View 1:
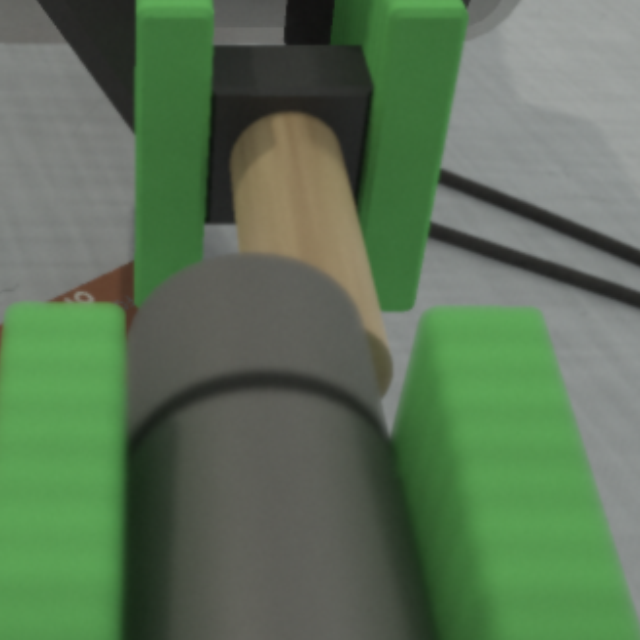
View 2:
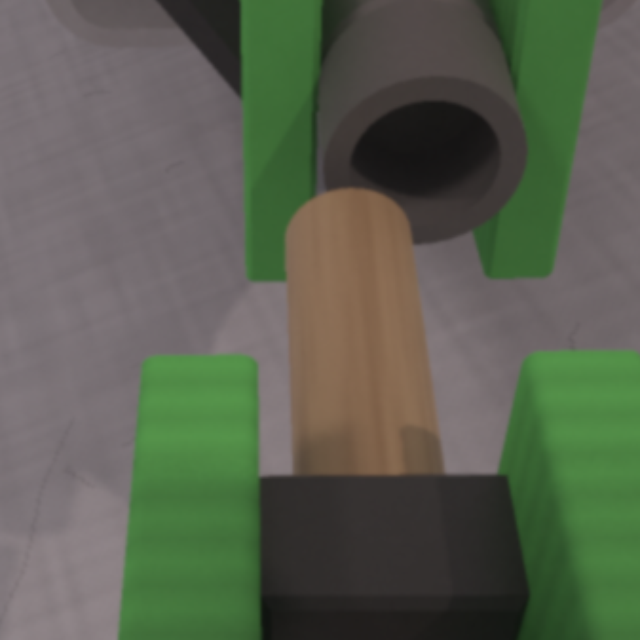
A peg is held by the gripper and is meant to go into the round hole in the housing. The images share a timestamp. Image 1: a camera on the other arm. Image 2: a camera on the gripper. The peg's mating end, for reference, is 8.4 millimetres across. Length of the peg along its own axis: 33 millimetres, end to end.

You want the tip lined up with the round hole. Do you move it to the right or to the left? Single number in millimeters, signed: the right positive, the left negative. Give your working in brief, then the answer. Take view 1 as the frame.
Tip at [322, 376], round hole at [245, 351]
Gap along the axis ≈ 2.6 mm
Pushed straight in, it lands at [327, 405]
Its miss has a component of 73.8 px to the right
Scale that way ≈ 17.64 px/mm
Offset = 73.8 / 17.64 = 4.2 mm
Final answer: -4.2
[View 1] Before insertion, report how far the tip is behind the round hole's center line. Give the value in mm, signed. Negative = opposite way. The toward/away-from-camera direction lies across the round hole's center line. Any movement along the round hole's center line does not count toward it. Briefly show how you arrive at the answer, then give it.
View 1: tip at [322, 376], round hole at [245, 351]
View 2: tip at [347, 239], round hole at [424, 165]
Let g be the gap along the axis, d the offset away from view 1's camera, and s the offset to the right in view 1
s ≈ 4.2 mm
In view 1 it looks -1.9 mm out along the axis: 0.63 g - 0.77 d + 0.04 s = -1.9
In view 2 it looks 3.7 mm out along the axis: 0.59 g + 0.74 d - 0.33 s = 3.7
Solving: g = 2.6 mm, d = 4.8 mm
Final answer: 4.8
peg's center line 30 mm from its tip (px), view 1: [280, 130]
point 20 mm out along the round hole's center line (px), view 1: [227, 167]
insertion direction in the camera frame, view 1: [-0.03, 0.63, -0.78]
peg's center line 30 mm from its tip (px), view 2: [381, 620]
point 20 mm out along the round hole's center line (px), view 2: [461, 383]
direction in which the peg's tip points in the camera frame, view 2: [0.03, -0.74, 0.67]
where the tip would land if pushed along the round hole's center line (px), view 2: [345, 215]
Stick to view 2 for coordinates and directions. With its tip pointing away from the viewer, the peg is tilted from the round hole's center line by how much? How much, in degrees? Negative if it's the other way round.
0
